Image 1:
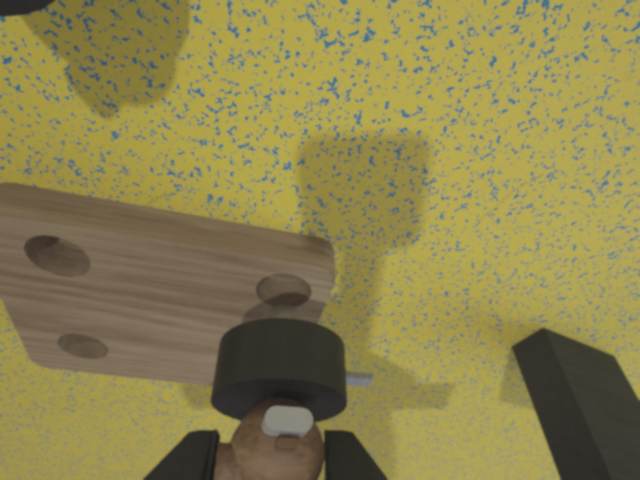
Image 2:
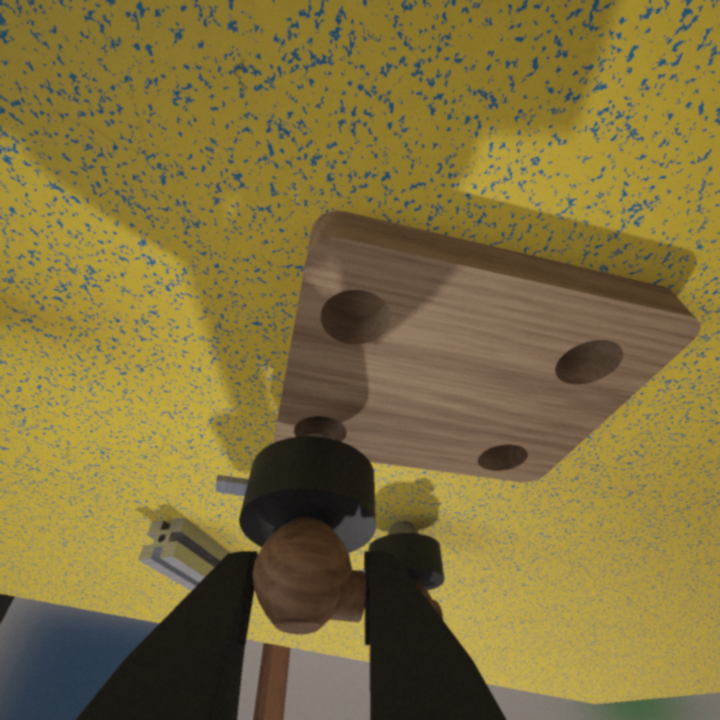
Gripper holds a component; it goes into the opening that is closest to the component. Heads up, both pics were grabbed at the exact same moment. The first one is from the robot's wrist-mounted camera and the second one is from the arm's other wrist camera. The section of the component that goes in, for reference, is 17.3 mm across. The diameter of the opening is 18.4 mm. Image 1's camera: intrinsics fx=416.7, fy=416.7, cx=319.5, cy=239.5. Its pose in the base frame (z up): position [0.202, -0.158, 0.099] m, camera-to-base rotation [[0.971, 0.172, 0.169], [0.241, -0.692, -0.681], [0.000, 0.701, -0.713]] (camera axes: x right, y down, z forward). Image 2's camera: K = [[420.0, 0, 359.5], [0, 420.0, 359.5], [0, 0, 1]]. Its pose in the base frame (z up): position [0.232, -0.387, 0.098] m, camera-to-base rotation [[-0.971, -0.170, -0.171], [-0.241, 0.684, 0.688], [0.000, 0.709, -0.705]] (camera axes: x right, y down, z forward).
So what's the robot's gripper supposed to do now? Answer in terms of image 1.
Swing the component's rear end 5° towards the camera, pivoting on its leading end. Shift the component 0.8 mm left and 2.8 mm towards the camera. Then guide it straight in.
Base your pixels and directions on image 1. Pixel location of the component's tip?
(284, 314)
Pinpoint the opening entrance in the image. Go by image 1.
(283, 291)
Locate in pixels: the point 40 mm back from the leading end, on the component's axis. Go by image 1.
(276, 449)
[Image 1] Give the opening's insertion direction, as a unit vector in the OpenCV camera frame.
[0.00, -0.70, 0.71]
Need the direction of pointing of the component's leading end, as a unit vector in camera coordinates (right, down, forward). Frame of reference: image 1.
[0.00, -0.76, 0.65]
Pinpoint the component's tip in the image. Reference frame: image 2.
(316, 445)
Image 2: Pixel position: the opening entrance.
(320, 432)
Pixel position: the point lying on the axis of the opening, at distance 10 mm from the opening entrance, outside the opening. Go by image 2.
(318, 457)
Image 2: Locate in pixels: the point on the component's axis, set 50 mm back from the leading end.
(298, 612)
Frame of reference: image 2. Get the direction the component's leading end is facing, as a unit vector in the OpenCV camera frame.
[0.00, -0.64, 0.77]
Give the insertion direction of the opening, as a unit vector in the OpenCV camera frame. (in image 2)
[0.00, -0.71, 0.71]
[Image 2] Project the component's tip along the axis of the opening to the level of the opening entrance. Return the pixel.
(318, 427)
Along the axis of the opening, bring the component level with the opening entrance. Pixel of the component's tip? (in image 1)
(285, 297)
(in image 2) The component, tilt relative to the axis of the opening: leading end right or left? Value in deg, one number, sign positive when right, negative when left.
1
